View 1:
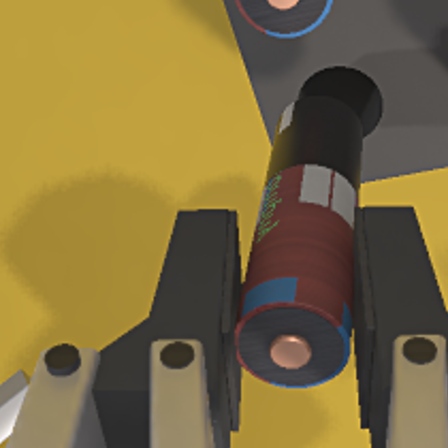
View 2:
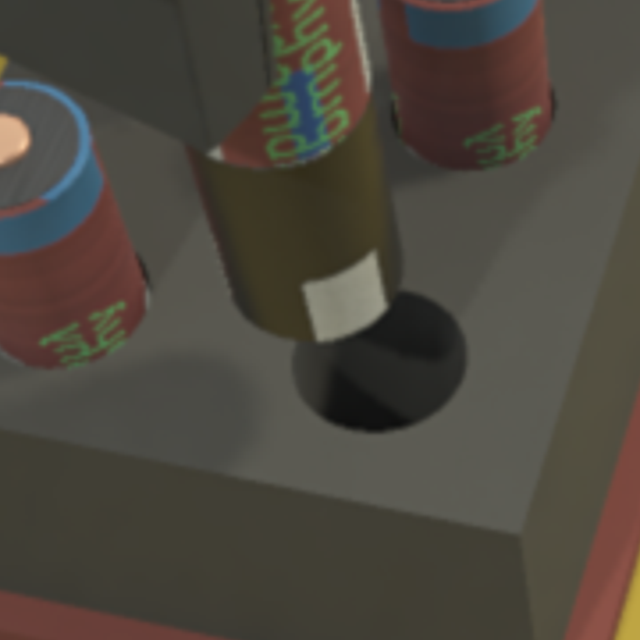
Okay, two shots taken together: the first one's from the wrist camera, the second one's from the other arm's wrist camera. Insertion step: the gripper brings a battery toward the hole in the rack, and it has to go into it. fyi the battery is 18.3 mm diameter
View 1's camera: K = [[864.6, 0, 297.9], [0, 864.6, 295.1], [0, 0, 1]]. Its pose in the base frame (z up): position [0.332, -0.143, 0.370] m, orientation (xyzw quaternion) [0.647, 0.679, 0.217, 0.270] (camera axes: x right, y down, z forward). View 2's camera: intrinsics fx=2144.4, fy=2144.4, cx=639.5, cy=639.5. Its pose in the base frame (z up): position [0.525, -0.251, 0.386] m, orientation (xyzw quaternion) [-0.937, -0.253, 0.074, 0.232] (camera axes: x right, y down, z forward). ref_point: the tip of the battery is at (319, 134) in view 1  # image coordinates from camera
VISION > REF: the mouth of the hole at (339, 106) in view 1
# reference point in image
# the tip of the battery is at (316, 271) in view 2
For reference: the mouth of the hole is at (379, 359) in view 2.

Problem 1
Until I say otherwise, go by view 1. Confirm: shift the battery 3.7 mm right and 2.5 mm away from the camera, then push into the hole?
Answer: Yes. It's already straight, so go ahead.
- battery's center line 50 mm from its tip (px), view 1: (299, 286)
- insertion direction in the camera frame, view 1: [0.09, -0.64, 0.76]
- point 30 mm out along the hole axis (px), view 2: (340, 180)
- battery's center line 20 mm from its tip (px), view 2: (283, 140)
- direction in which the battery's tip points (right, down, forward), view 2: [0.02, 0.47, 0.88]
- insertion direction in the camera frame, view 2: [0.02, 0.47, 0.88]
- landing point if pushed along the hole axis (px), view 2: (341, 372)
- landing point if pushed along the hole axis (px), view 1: (324, 94)
